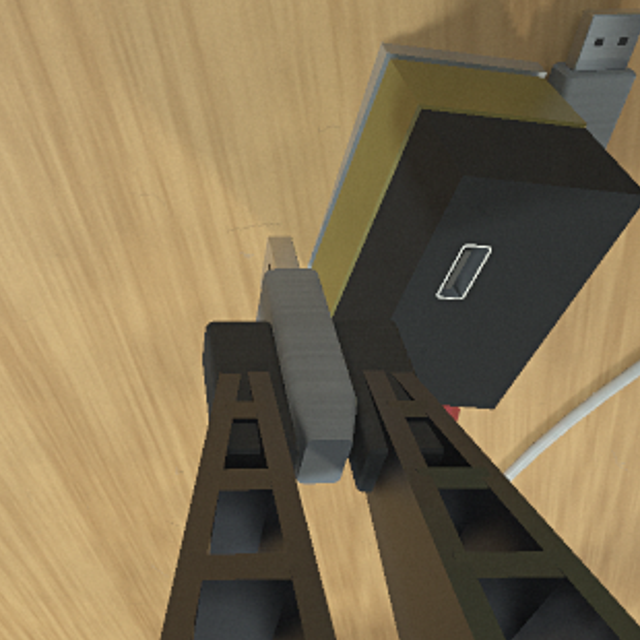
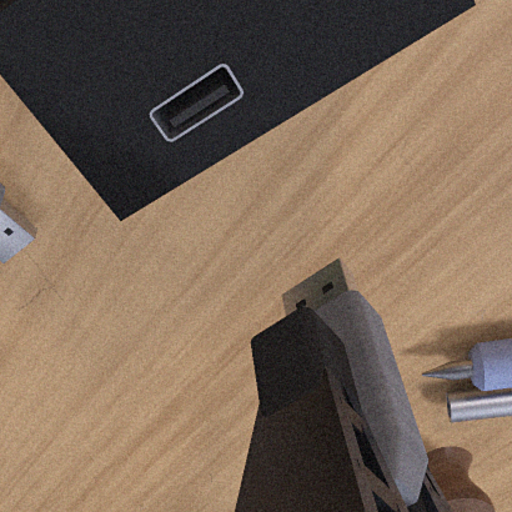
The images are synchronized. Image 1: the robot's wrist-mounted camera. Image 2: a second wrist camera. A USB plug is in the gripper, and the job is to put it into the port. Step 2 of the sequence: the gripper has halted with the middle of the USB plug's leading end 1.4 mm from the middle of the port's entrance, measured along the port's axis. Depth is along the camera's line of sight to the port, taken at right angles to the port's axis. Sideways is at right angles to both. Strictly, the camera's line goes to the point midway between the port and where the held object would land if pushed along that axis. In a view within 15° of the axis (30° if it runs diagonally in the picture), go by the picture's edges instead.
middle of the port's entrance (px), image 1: [463, 272]
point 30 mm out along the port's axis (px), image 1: [521, 381]
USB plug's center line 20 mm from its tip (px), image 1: [292, 330]
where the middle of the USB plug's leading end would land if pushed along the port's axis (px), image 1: [273, 256]
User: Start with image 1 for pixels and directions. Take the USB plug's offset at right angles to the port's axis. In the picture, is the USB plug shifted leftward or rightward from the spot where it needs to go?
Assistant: It's shifted leftward.
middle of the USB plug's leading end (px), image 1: [275, 261]
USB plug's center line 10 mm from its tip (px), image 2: [325, 320]
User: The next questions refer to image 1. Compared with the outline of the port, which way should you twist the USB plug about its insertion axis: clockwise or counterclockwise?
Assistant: Twist it clockwise.
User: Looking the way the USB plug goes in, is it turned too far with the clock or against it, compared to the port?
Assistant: Against it
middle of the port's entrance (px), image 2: [195, 104]
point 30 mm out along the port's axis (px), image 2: [208, 214]
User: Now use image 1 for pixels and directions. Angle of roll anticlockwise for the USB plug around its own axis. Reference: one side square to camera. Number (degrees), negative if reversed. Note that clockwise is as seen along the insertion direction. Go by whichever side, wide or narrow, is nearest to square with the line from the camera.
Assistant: -19
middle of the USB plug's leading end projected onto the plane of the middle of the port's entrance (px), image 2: [315, 278]
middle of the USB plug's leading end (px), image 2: [316, 283]
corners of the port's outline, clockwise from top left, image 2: [150, 113], [224, 64], [242, 94], [169, 140]
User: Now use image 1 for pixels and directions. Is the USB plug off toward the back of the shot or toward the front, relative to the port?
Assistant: Toward the front
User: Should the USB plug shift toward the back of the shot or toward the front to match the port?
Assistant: Toward the back
